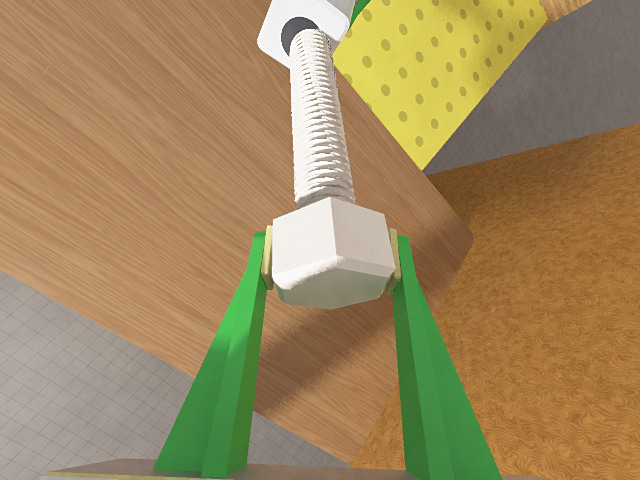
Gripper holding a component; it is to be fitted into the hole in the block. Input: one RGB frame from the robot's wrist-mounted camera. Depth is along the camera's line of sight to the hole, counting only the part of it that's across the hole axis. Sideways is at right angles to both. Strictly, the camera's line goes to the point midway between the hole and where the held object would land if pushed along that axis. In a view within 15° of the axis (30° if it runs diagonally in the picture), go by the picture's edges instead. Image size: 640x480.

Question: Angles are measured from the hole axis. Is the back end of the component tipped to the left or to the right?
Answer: right
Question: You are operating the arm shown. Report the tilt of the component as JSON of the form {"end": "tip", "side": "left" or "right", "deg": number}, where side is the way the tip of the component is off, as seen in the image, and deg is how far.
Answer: {"end": "tip", "side": "left", "deg": 13}
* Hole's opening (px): (302, 41)
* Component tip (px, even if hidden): (310, 50)
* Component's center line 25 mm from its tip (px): (313, 82)
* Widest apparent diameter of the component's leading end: 40 px
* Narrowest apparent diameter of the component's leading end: 38 px
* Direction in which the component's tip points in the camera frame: [-0.07, -0.86, 0.50]
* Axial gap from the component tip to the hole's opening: 2.2 mm
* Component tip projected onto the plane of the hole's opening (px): (311, 48)
